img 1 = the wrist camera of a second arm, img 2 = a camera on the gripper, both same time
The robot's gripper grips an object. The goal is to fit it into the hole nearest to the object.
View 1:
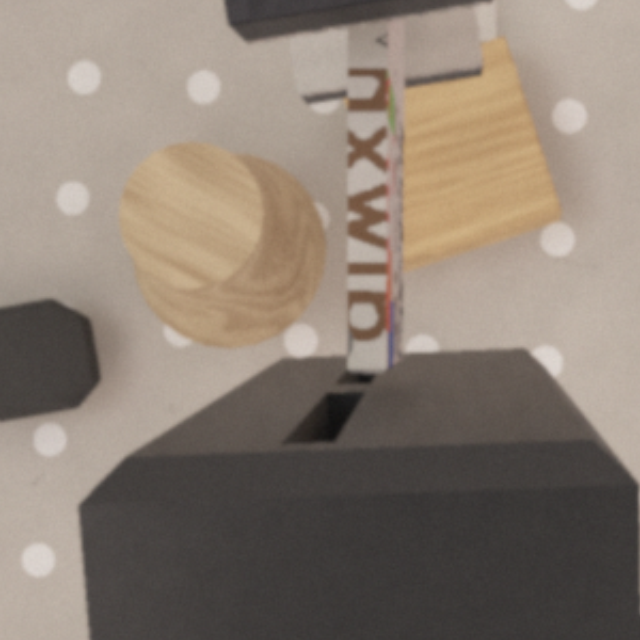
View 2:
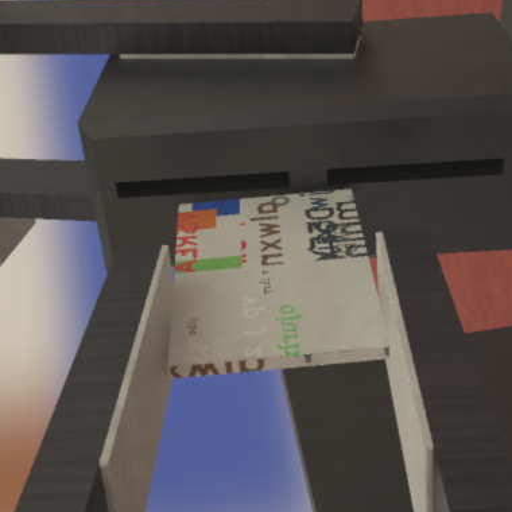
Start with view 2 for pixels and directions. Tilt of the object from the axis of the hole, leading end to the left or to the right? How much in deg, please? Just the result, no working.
4 deg left
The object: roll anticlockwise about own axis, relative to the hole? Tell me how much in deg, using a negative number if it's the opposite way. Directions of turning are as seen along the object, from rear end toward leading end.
0
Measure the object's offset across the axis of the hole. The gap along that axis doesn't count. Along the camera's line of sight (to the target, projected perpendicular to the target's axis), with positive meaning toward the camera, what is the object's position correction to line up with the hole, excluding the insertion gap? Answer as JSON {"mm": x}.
{"mm": 1}
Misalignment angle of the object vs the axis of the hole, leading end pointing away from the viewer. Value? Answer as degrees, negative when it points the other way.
-2
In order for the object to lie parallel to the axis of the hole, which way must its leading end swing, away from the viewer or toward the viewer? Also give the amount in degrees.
2 deg away
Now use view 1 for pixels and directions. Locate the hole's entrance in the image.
(330, 413)
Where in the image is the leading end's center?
(378, 366)
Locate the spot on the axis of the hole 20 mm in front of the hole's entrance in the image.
(310, 45)
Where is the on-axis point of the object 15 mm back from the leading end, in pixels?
(379, 120)
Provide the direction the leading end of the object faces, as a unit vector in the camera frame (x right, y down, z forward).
[-0.01, 0.99, 0.12]
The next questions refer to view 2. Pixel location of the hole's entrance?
(202, 185)
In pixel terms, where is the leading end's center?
(265, 202)
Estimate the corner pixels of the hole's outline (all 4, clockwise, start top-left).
(115, 182), (289, 171), (290, 187), (117, 198)
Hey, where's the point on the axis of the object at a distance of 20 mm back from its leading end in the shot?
(273, 292)
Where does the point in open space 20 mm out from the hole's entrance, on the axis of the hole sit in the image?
(190, 266)
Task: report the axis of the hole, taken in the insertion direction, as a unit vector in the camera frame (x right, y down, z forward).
[0.01, -0.45, 0.89]
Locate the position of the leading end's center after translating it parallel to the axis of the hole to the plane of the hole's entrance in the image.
(265, 195)
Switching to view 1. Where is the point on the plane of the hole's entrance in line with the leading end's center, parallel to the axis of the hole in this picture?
(380, 396)
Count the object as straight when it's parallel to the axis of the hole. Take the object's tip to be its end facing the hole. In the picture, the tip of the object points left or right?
left
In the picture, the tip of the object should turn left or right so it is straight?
right
